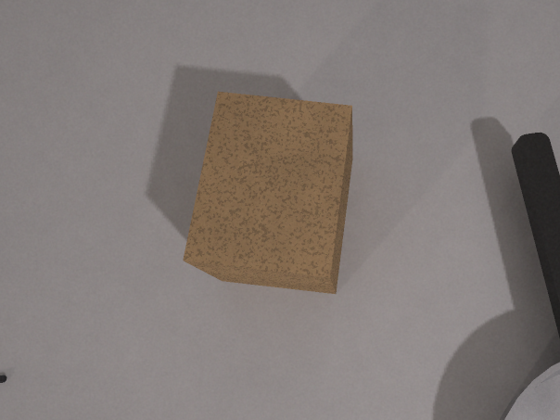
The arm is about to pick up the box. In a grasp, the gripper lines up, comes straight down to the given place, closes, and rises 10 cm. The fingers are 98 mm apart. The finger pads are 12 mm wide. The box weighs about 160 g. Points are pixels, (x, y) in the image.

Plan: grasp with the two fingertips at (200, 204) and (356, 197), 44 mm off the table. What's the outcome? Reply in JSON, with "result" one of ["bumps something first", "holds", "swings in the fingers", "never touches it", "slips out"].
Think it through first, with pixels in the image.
Way in: clear.
The fingers overlap it by 37 mm from their tips.
Width at the pads: 83 mm
Once gripped, the pads press on it about 10° from head-on.
Weight: about 160 g
Center of mass: (281, 200), 2 mm horizontally from the middle of where it's gripped
The pads can hold that.
Answer: {"result": "holds"}
